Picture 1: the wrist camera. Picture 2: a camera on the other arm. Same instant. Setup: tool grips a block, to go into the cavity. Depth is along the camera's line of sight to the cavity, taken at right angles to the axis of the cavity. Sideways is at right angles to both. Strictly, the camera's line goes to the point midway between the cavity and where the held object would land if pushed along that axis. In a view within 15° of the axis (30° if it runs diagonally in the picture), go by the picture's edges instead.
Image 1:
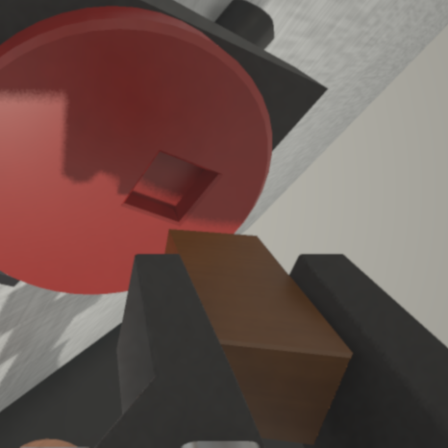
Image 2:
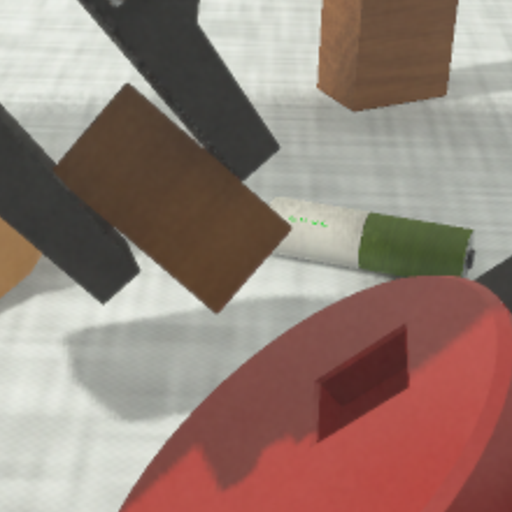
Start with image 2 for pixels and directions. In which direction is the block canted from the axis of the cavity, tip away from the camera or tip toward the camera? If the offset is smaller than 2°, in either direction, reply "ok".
toward
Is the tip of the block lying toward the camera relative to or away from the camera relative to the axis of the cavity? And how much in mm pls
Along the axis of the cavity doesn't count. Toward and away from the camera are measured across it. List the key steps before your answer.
Image 2: tip at x=252, y=267, cavity at x=359, y=383
Image 1: tip at x=204, y=266, cavity at x=170, y=190
Let g be the gap along the axis, d the offset away from image 2's camera, and s the offset to the right in image 2
s ≈ 0.0 mm
In image 2 it looks 22.0 mm out along the axis: 0.9 g + 0.44 d = 22.0
In image 1 it looks 15.9 mm out along the axis: 0.64 g - 0.67 d + 0.38 s = 15.9
Solving: g = 24.6 mm, d = -0.3 mm
So: toward, 0.3 mm
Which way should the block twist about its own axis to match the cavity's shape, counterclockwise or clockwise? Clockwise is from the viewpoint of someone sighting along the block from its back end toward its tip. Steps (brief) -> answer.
Across its tip, its midline runs from x=216, y=309 to x=289, y=225
Matched to the cavity, that would run from x=218, y=304 to x=288, y=229
So it's rolled about 22° counterclockwise
So: clockwise
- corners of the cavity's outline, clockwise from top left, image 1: x=160, y=153, x=219, y=175, x=179, y=223, x=124, y=204
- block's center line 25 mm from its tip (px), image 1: x=254, y=370
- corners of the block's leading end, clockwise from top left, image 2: x=285, y=223, x=294, y=227, x=217, y=315, x=215, y=304
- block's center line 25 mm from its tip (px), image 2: x=115, y=148
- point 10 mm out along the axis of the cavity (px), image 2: x=316, y=338
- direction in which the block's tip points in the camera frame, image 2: [0.75, 0.65, 0.13]
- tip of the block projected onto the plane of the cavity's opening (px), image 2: x=359, y=384
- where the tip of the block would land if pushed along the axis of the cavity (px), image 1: x=170, y=191
